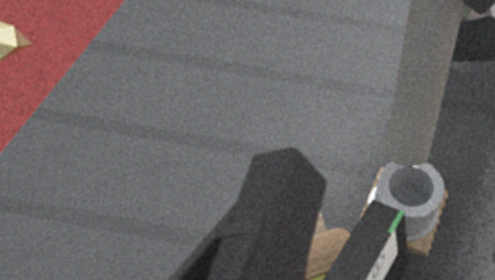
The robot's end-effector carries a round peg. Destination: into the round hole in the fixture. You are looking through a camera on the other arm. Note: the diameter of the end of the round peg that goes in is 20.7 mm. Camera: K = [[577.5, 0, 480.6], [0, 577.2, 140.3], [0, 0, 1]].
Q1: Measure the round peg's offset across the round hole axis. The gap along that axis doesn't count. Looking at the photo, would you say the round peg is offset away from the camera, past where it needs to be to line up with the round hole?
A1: Yes

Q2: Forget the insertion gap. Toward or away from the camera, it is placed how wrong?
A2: Too far away from the camera

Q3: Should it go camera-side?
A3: Yes.

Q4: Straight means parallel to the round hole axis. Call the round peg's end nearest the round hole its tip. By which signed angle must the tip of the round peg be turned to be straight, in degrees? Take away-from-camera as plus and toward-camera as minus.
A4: +22°

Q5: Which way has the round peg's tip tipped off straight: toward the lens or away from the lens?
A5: Toward the lens, by 22°.

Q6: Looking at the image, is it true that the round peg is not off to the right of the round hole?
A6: Yes

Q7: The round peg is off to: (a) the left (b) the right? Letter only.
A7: a

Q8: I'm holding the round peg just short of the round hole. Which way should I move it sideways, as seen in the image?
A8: Right.
